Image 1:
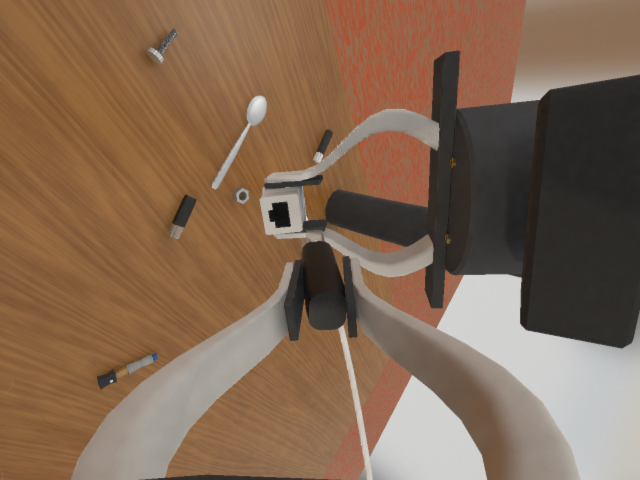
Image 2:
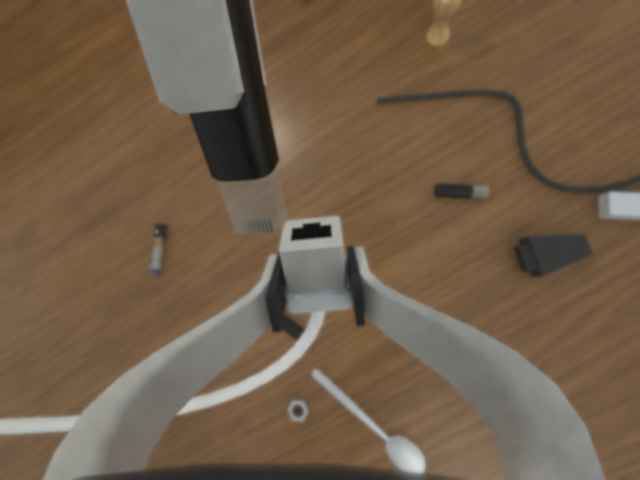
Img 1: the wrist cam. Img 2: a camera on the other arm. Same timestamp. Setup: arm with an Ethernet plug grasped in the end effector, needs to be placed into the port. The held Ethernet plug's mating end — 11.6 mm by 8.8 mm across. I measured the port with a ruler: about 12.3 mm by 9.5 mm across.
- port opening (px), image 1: (281, 215)
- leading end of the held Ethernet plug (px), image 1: (313, 242)
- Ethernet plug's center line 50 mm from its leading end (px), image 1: (327, 309)
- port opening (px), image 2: (311, 232)
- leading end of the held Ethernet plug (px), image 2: (262, 226)
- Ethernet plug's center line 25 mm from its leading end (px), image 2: (233, 121)
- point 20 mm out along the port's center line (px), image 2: (302, 169)
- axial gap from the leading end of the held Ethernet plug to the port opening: 12 mm
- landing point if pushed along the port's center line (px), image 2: (271, 263)
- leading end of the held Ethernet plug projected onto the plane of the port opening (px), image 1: (313, 232)

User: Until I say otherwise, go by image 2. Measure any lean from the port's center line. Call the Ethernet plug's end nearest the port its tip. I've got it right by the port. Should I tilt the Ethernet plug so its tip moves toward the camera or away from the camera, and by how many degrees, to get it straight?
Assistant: Tip toward the camera, 4°

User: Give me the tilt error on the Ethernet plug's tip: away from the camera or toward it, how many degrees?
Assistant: Away from the camera, 4°

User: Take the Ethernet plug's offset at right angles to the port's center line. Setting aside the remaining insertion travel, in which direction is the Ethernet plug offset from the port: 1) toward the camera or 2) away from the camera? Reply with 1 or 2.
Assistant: 1

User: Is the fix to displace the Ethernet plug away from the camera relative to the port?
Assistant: Yes

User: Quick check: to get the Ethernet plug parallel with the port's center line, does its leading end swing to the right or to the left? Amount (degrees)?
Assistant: left, 1°

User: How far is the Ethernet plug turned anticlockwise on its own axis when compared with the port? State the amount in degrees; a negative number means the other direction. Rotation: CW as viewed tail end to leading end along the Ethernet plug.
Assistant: -8

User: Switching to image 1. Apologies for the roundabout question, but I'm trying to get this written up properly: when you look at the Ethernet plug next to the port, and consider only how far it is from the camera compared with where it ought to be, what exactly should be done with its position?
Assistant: Move it closer to the camera
